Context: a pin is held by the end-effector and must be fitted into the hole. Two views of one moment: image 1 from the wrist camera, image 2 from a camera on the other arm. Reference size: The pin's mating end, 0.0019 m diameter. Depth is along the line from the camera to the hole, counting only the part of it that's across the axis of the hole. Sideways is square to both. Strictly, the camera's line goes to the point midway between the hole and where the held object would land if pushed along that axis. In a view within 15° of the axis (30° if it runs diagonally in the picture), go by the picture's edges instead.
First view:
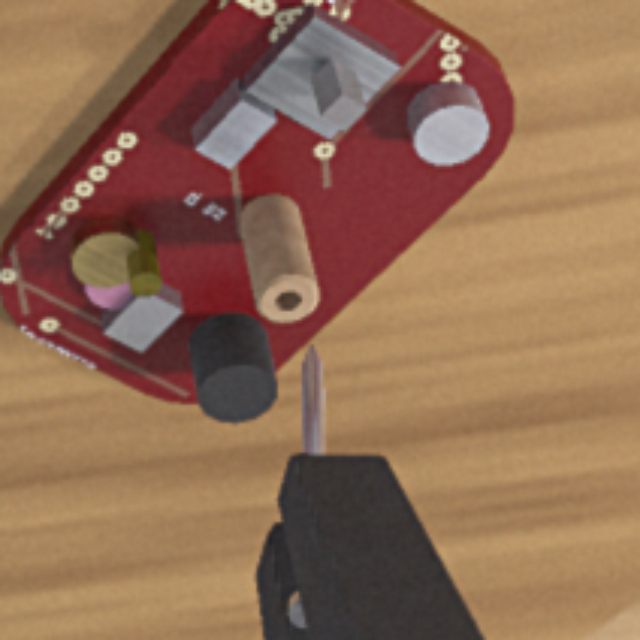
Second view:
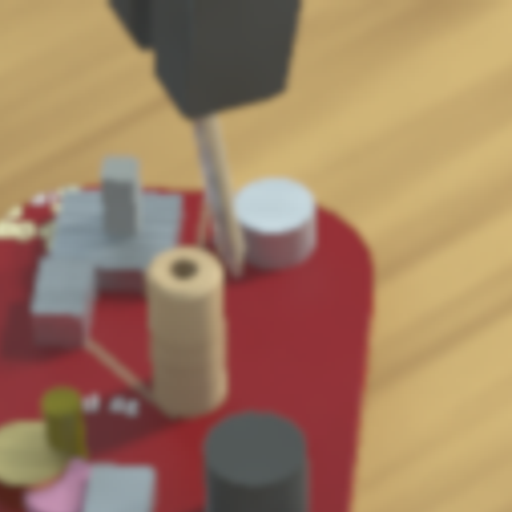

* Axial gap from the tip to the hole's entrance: 1.5 mm
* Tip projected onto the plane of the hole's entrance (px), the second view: (237, 290)
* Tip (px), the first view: (311, 345)
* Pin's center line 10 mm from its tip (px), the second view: (216, 176)
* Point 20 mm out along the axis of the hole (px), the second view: (172, 52)
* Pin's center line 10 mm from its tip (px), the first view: (313, 418)
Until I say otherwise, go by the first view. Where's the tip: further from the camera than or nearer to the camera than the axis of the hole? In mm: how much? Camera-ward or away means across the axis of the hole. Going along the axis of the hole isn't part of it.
Further, 4.6 mm
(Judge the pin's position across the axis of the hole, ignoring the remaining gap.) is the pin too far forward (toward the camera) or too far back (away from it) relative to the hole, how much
too far back, 4.6 mm
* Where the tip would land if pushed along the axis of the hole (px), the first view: (309, 334)
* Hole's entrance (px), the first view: (288, 301)
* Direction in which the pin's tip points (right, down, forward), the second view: [0.13, 0.52, 0.84]
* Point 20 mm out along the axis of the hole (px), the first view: (322, 452)
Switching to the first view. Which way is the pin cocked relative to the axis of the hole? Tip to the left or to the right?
Right
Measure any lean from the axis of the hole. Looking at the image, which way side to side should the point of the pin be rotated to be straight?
Left
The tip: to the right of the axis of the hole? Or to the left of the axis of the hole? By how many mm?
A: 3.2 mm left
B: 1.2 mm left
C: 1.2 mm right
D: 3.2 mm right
C
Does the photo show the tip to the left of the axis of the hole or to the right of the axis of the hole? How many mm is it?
Right, 1.2 mm
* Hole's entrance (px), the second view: (183, 269)
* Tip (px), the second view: (236, 275)
